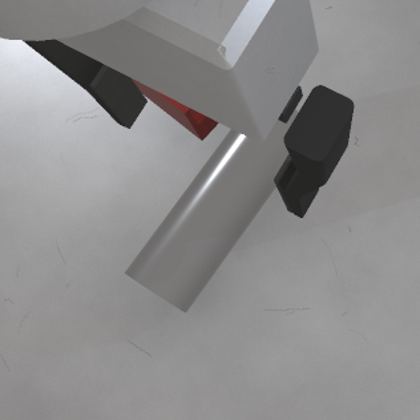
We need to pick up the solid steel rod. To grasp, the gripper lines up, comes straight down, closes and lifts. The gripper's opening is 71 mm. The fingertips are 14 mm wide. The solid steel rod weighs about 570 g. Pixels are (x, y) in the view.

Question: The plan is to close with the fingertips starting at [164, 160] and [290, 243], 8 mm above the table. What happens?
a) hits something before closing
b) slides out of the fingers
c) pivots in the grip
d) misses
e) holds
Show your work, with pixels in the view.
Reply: Way in: clear.
The fingers overlap it by 23 mm from their tips.
Width at the pads: 30 mm
Once gripped, the pads press on it head-on.
Weight: about 570 g
Center of mass: [222, 201], 2 mm horizontally from the middle of where it's gripped
The pads can hold that.
Answer: e
